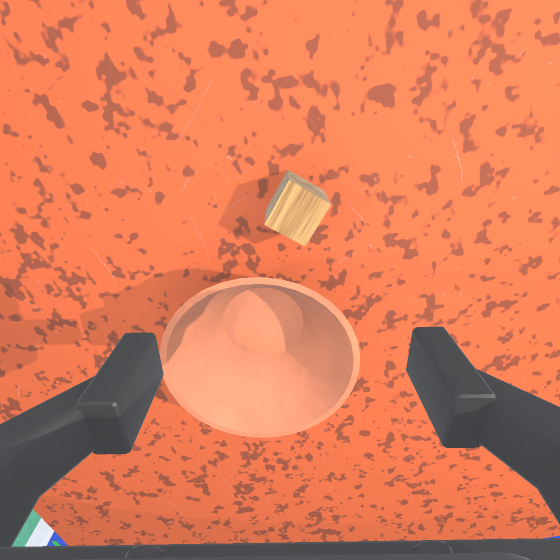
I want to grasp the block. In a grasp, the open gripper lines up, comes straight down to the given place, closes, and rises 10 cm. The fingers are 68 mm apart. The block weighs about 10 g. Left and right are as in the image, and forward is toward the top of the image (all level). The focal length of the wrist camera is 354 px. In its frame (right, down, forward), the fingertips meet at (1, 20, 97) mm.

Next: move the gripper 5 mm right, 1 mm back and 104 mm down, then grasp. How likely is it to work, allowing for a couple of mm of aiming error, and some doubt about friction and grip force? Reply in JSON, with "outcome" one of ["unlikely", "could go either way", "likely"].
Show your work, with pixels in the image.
Open fingertips: (227, 236) and (353, 233)
Their height above the table: 14 mm
Way in: clear.
The fingers overlap it by 18 mm from their tips.
They meet a corner or a slope.
That's too steep for friction to hold.
Answer: {"outcome": "unlikely"}

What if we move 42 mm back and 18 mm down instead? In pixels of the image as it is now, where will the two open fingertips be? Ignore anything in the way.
(191, 416) and (374, 413)

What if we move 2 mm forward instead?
(159, 349) and (409, 344)
